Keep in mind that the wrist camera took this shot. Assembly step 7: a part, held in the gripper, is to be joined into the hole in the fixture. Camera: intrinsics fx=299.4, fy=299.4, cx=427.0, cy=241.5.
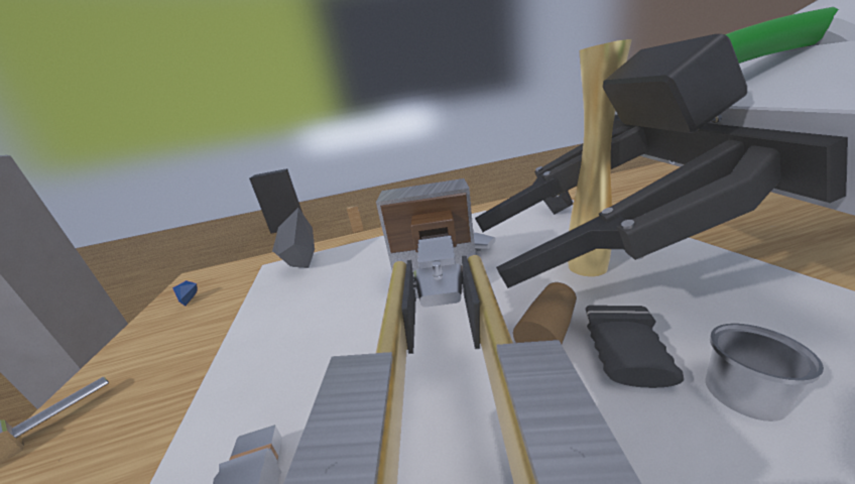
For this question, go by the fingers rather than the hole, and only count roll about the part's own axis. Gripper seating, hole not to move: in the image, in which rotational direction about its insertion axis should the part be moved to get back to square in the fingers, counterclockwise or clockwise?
Clockwise

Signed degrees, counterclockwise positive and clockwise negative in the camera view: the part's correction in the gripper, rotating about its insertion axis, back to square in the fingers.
-4°

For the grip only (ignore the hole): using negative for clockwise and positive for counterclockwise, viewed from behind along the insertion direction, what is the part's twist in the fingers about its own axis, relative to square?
4°
